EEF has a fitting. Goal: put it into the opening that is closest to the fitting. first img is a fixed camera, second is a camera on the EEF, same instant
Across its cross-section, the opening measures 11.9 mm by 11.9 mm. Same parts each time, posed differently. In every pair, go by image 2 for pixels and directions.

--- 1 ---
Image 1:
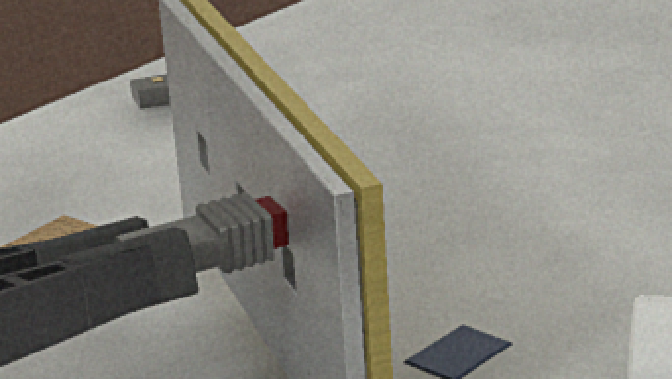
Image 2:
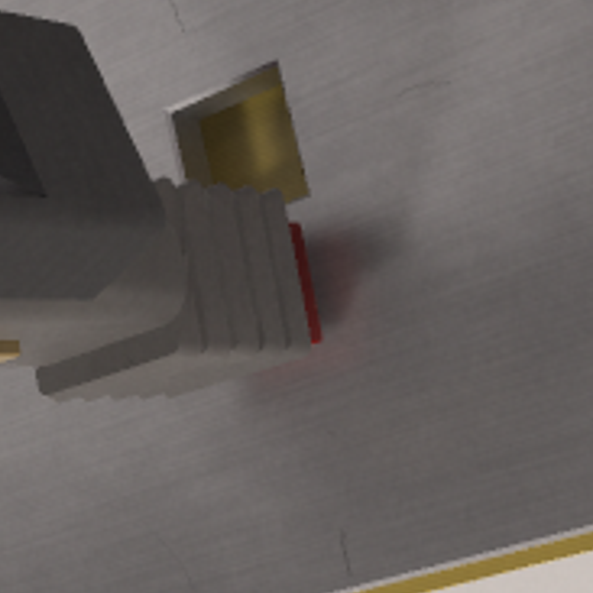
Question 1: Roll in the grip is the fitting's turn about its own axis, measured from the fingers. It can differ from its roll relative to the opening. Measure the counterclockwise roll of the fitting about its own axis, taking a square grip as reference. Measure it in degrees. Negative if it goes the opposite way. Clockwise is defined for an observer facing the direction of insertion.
-19.0

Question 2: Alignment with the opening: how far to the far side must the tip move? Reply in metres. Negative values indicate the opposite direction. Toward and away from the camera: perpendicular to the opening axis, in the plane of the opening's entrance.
+0.0068

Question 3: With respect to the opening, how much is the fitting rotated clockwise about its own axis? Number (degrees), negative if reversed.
+3.1

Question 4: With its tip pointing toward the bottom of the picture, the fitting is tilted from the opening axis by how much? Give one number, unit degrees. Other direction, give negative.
-3.8

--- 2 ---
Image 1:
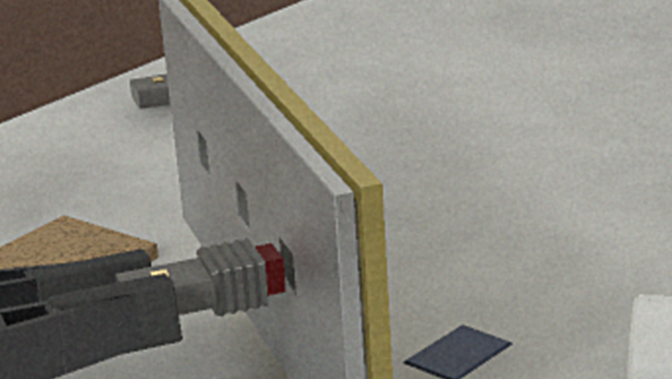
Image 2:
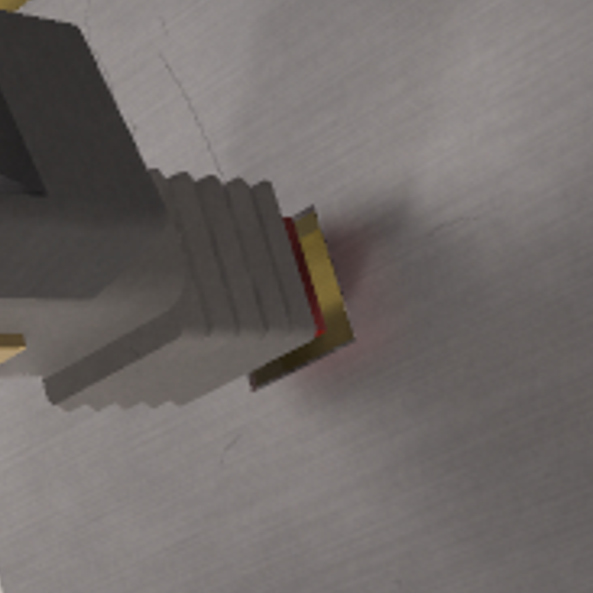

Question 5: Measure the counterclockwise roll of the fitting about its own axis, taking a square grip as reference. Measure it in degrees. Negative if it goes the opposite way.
-11.3

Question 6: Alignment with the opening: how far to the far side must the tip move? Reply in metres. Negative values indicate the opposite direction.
+0.0004

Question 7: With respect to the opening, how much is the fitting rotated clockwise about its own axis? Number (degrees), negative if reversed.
0.0

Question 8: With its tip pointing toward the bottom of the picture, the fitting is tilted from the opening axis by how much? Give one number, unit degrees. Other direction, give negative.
+0.1

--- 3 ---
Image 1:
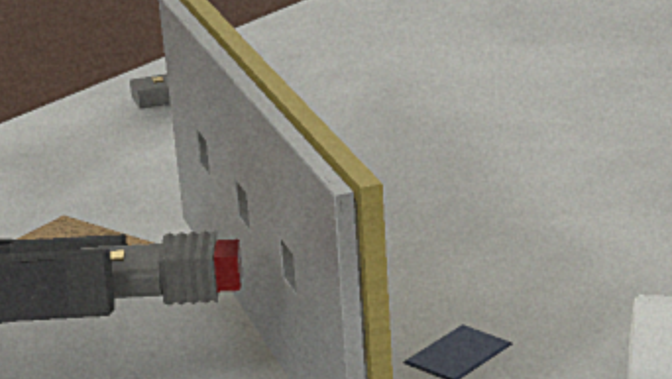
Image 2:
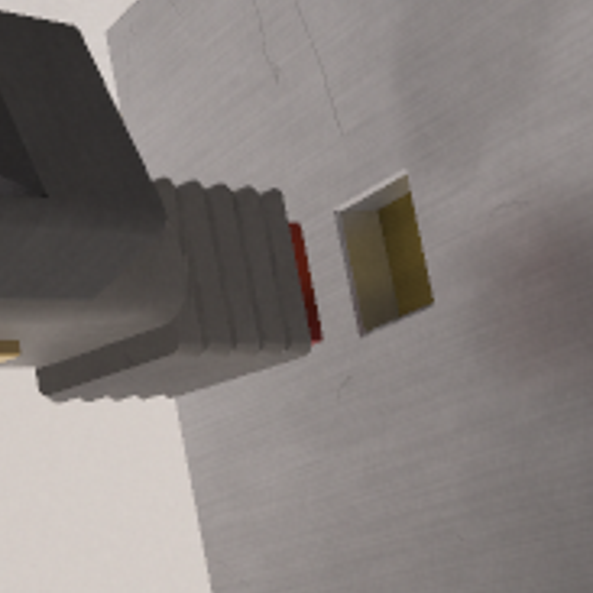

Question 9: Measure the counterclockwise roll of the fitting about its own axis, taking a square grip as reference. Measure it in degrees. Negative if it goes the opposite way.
-18.8

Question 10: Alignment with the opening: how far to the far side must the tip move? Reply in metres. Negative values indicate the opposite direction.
+0.0012

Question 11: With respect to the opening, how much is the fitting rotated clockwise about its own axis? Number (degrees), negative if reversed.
+0.3

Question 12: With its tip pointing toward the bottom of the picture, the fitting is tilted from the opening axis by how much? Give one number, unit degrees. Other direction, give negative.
+4.4
